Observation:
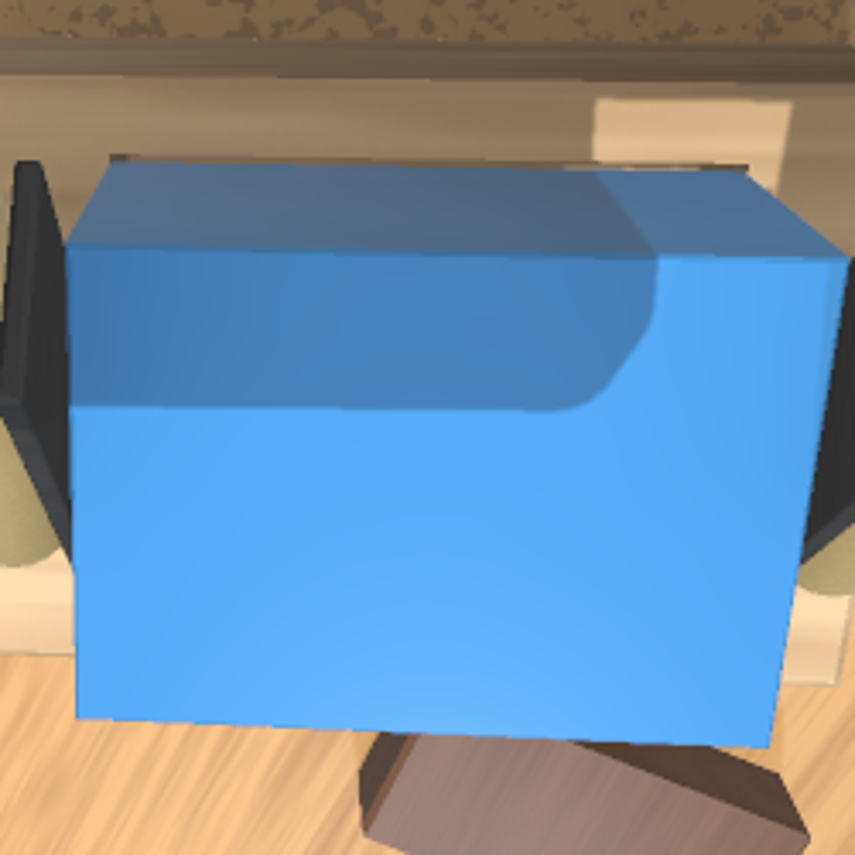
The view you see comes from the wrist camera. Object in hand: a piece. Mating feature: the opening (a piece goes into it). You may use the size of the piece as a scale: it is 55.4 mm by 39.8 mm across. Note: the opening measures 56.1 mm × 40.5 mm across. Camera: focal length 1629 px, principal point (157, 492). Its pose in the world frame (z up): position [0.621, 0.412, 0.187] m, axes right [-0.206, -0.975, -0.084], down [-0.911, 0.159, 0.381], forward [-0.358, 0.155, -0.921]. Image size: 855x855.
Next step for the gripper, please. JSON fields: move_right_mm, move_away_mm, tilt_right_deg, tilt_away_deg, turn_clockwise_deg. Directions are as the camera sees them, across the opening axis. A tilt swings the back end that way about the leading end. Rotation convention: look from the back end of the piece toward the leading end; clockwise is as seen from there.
{"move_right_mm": 0.2, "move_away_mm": -0.2, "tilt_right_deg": 0, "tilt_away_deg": 0, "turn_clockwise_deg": 0}
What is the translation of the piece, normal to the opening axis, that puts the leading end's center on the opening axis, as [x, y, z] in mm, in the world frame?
[0.2, -0.2, 0.0]
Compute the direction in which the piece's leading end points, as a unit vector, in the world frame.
[0.00, 0.00, -1.00]
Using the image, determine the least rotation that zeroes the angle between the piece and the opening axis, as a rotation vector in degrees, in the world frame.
[0, 0, 0]
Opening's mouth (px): (411, 376)
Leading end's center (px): (409, 379)
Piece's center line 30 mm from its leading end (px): (432, 504)
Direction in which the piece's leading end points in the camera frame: [0.09, -0.38, 0.92]
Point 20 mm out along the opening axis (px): (425, 453)
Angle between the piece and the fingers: 40 degrees
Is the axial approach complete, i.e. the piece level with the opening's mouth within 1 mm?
Yes
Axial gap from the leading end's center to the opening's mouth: 0.2 mm
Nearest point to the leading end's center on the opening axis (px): (411, 376)
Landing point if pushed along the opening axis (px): (409, 378)
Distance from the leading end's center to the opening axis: 0.3 mm
